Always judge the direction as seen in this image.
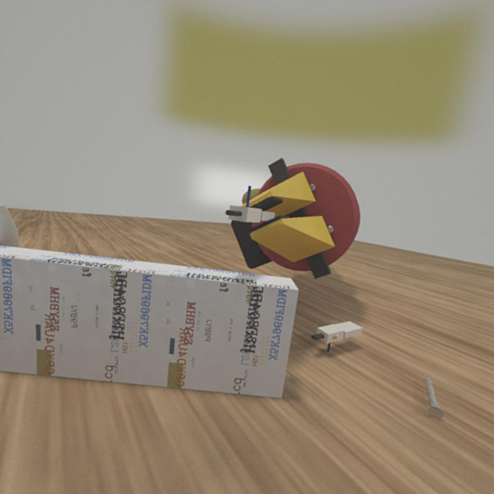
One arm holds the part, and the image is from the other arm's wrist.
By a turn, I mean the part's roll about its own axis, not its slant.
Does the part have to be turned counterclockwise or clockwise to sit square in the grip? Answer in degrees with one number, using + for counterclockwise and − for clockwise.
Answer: 31
